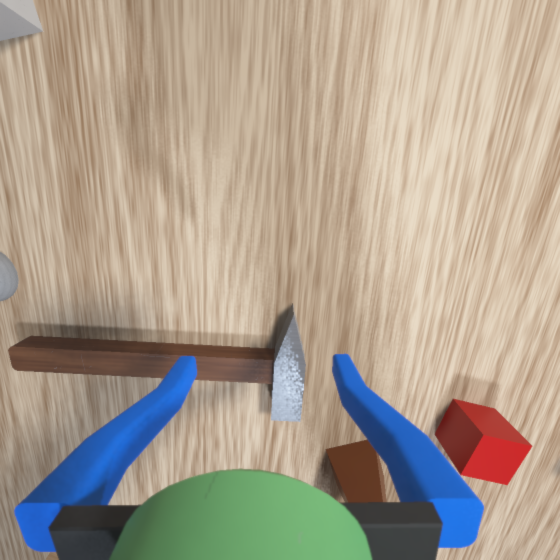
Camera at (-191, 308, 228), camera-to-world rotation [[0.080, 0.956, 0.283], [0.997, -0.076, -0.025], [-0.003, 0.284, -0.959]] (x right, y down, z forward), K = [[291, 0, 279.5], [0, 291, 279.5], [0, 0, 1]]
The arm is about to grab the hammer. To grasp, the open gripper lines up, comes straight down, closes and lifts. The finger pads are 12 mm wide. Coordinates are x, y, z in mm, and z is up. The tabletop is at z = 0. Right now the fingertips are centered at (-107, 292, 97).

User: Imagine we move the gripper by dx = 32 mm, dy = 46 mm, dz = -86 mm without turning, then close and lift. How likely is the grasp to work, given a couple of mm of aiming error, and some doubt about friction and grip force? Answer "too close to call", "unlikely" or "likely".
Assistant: unlikely

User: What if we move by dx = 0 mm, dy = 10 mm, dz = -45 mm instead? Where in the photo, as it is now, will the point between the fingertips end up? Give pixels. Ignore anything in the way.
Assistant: (283, 326)

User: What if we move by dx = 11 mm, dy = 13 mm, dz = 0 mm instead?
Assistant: (290, 381)

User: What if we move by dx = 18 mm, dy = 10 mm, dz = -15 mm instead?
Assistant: (285, 376)

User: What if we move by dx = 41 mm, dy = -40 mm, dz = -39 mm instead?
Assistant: (215, 389)

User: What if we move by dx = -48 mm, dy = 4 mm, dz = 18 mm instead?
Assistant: (259, 286)

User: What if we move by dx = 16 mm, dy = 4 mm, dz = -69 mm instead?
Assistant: (276, 331)

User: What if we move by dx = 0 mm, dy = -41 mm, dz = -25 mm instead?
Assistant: (199, 346)

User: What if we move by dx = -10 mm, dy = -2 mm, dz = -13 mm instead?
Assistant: (259, 336)
